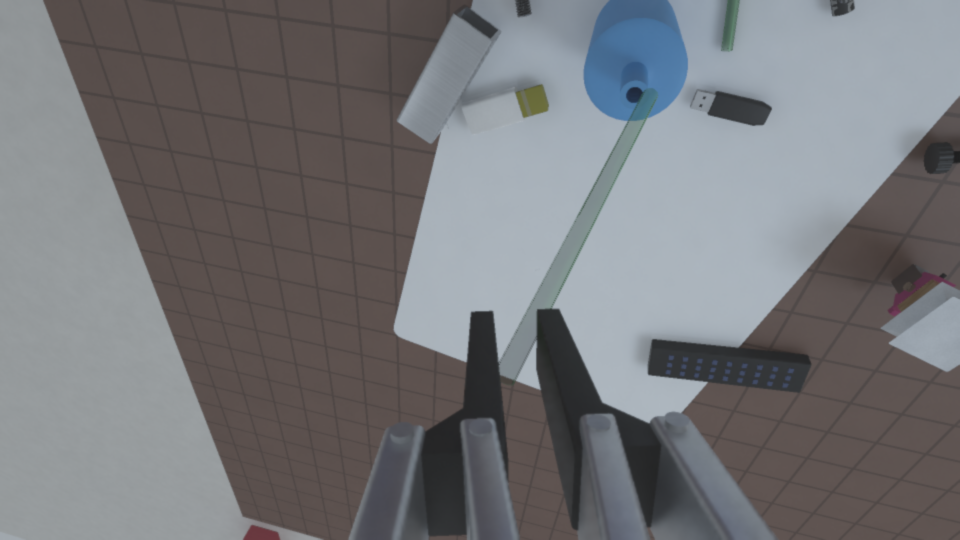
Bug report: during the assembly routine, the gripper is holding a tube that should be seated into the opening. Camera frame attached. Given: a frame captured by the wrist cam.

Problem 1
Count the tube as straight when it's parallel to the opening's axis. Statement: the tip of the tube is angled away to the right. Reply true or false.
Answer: true

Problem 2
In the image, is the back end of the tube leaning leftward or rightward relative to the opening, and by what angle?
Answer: Leftward, 17°

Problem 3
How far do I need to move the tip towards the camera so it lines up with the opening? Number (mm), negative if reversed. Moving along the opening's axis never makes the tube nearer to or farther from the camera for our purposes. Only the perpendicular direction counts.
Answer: -2.3

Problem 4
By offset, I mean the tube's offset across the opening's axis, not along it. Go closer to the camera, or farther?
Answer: Farther.

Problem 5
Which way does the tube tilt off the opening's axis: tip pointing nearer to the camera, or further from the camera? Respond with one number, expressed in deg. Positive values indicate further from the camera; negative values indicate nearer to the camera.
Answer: -12

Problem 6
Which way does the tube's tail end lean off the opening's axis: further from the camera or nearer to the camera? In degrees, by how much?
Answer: Further, 12 degrees

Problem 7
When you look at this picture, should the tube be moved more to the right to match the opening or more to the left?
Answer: left

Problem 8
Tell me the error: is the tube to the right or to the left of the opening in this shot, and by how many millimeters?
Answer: To the right, 6.8 millimeters
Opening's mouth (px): (634, 95)
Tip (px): (650, 94)
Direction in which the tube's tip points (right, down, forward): [0.45, -0.71, 0.54]
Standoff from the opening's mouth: 9.8 mm
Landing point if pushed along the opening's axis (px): (649, 87)
